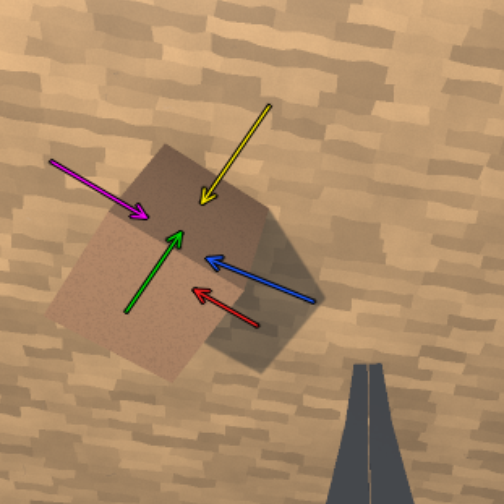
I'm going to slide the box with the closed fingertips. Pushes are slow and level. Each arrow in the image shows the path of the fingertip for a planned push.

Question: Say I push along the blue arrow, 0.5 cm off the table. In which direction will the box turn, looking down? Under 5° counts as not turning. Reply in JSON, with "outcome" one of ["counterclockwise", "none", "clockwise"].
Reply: {"outcome": "clockwise"}
